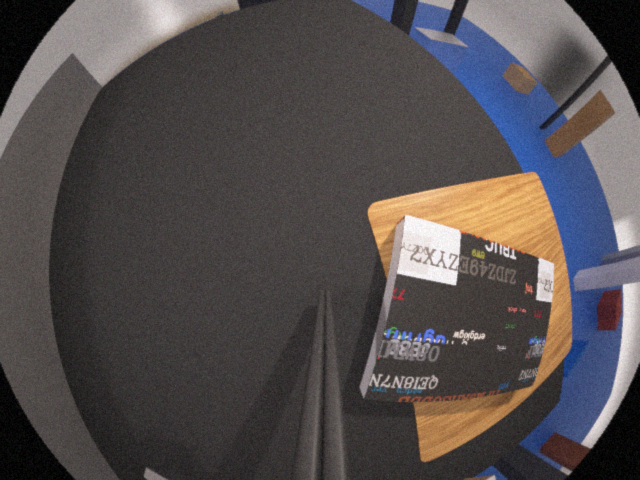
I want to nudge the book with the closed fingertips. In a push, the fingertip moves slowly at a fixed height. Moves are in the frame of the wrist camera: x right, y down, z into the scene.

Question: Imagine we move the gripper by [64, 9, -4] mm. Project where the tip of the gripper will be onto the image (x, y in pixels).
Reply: [418, 305]

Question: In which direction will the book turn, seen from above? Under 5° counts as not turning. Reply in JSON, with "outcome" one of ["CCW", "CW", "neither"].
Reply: {"outcome": "neither"}
